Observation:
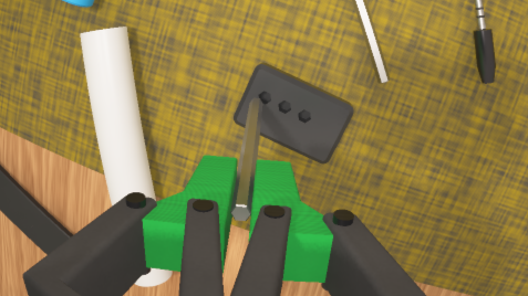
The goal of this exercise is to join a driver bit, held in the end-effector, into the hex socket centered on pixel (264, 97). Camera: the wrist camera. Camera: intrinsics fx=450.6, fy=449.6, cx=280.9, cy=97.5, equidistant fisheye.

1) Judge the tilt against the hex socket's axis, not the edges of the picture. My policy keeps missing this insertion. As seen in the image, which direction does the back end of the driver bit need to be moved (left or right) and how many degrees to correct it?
Left, 6 degrees
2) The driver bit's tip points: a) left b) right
a
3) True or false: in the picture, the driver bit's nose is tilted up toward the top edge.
True
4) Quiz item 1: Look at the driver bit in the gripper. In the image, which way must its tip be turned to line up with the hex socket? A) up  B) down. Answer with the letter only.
B
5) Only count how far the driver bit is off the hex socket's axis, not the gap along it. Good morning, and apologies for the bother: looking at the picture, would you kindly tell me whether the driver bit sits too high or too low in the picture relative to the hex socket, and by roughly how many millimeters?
Too low, by 2.1 mm
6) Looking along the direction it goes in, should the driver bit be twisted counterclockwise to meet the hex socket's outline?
No.
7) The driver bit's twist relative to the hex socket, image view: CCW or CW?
CCW
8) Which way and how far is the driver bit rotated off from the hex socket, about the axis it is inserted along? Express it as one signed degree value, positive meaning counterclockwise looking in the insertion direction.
+19°
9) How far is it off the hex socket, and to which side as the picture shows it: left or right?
3.4 mm to the left
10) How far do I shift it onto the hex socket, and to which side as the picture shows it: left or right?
3.4 mm to the right
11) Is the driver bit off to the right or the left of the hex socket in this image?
The left
